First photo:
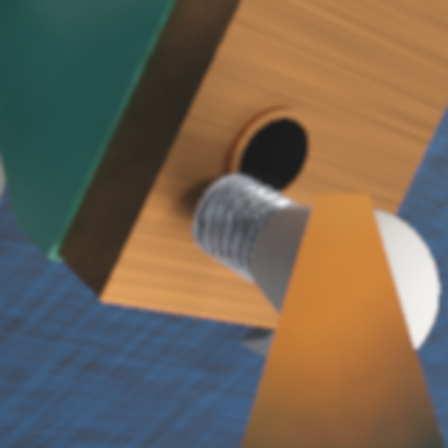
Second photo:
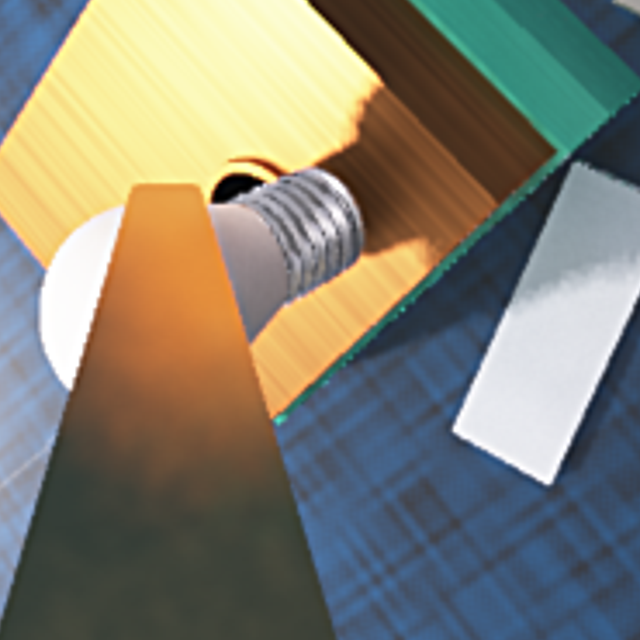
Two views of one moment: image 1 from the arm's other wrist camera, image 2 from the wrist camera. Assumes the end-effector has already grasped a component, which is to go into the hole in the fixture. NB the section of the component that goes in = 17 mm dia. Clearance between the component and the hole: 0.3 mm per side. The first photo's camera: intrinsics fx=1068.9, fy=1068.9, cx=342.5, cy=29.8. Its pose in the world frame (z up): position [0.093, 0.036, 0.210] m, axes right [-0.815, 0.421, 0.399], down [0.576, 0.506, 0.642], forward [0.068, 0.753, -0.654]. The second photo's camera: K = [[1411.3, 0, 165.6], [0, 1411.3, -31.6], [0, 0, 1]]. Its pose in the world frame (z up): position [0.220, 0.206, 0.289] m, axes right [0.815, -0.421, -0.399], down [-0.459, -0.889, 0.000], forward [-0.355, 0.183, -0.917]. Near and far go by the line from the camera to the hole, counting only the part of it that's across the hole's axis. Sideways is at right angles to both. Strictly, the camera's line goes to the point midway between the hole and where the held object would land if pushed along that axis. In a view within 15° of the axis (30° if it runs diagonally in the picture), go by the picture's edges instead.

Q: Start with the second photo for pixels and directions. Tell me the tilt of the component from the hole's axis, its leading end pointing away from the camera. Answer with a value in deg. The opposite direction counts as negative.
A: -5
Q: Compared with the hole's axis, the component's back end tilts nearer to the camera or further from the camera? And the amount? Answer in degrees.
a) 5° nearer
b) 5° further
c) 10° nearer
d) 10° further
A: b
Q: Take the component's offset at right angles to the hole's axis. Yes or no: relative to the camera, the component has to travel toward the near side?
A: No
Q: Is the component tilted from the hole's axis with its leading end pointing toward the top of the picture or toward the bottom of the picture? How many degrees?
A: down, 7°
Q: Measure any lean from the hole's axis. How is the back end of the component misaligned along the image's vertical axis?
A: Tilted up
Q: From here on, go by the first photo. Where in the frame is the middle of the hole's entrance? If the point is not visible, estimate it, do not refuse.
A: (274, 157)
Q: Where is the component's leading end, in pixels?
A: (222, 212)
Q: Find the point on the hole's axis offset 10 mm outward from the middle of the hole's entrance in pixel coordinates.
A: (304, 177)
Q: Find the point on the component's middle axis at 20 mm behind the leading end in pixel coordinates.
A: (294, 254)
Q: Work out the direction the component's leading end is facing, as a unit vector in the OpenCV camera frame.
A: [-0.74, -0.28, 0.62]
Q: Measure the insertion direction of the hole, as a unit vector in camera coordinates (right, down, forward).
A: [-0.63, -0.30, 0.72]
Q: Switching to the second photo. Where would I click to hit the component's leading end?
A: (324, 218)
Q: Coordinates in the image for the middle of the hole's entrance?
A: (253, 223)
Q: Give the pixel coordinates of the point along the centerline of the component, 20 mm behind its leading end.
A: (229, 268)
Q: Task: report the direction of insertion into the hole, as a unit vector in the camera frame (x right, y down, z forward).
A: [0.63, -0.29, 0.72]
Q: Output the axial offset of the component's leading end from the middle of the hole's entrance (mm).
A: 1.3 mm
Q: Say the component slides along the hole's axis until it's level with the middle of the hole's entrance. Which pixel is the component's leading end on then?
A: (329, 215)
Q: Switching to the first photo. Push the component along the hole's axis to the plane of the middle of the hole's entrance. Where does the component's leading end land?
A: (218, 209)
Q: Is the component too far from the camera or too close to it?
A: Too close to the camera, by 4.2 mm.
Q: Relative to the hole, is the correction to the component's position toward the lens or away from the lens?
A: Away from the lens
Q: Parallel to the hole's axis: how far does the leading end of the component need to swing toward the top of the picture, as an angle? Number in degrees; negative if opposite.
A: 6
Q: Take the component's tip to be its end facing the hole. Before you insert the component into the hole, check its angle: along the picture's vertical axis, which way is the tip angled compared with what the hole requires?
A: Down
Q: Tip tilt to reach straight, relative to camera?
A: 7° away from the camera.
